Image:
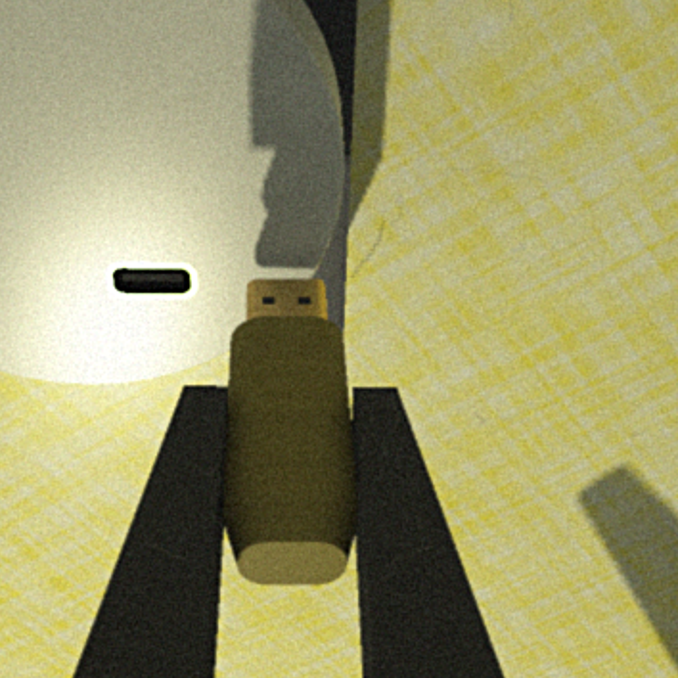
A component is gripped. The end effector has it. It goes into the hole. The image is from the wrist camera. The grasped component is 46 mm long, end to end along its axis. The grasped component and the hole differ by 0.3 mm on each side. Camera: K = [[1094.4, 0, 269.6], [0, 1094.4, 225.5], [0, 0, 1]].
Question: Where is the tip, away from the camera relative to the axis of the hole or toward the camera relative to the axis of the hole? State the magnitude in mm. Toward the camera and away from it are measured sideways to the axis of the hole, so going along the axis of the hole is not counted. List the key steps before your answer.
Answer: Tip at (285, 290), hole at (151, 280)
Gap along the axis ≈ 3.6 mm
Pushed straight in, it lands at (286, 274)
Its miss has a component of 18.3 px toward the camera
Scale that way ≈ 5.58 px/mm
Offset = 18.3 / 5.58 = 3.3 mm
Answer: Toward, 3.3 mm
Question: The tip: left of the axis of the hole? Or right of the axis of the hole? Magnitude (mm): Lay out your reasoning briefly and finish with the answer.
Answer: Tip at (285, 290), hole at (151, 280)
Gap along the axis ≈ 3.6 mm
Pushed straight in, it lands at (286, 274)
Its miss has a component of 133.0 px right
Scale that way ≈ 7.02 px/mm
Offset = 133.0 / 7.02 = 18.9 mm
Answer: Right, 18.9 mm
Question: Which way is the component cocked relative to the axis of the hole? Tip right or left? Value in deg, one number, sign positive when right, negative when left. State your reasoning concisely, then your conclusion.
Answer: Tip at (285, 290)
30 mm back along its center line: (289, 448)
If it were straight, that would be at (284, 448)
The difference has a component of 5.1 px right
At about 8.54 px/mm, that's 5.1 / 8.54 = 0.6 mm
Its tail end leans asin(0.6 / 30) = 1° that way, so its tip points left
Answer: -1
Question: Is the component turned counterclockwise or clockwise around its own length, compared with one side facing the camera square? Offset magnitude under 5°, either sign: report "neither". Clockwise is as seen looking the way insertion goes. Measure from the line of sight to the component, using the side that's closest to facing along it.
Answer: neither
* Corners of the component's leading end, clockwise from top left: (246, 277), (325, 277), (324, 302), (247, 302)
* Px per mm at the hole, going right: 7.0
